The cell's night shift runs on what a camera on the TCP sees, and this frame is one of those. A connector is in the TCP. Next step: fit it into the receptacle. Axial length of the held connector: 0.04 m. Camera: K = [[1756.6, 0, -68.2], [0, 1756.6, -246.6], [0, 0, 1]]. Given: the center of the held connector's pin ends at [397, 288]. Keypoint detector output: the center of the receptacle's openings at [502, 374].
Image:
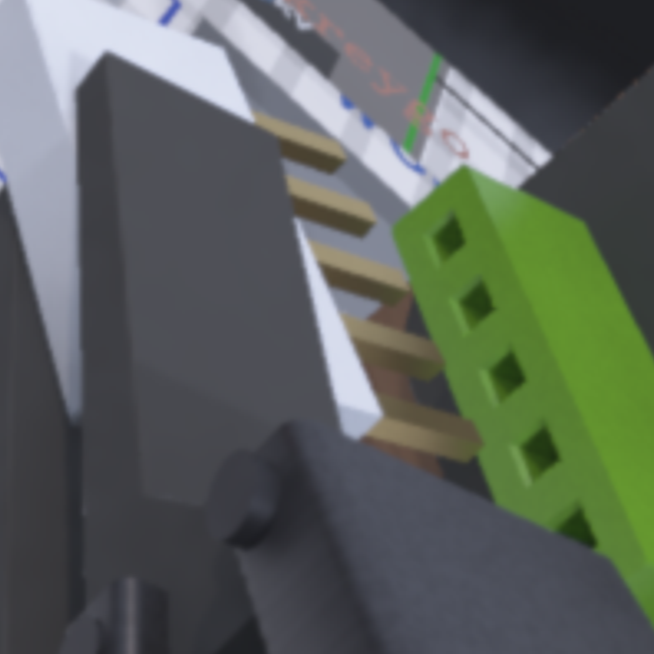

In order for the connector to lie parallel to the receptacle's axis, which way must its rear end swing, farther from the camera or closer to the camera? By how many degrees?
farther, 2 deg
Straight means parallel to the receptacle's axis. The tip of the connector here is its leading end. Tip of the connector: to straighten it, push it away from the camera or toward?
Toward
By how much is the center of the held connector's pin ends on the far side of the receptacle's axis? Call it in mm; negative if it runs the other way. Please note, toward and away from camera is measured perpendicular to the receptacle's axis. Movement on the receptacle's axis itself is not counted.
4.5
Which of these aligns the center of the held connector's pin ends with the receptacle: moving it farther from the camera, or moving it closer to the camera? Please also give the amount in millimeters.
closer, 4.5 mm
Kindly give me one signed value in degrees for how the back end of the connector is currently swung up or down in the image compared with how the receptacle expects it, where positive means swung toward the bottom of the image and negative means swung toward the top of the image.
+5°
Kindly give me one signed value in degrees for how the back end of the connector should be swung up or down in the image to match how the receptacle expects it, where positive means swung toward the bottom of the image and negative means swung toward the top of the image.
-5°
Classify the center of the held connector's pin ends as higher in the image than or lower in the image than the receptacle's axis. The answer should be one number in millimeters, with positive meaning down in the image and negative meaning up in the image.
-3.3
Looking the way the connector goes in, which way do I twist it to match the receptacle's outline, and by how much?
Clockwise, 2°
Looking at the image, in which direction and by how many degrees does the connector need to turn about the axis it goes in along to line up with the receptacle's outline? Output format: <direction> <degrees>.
clockwise 2
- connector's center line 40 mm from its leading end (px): [43, 174]
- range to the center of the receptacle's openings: 17.7 cm
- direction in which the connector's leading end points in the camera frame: [0.84, 0.36, 0.41]
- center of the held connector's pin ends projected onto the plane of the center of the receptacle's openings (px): [480, 325]
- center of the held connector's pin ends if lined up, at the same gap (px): [417, 337]
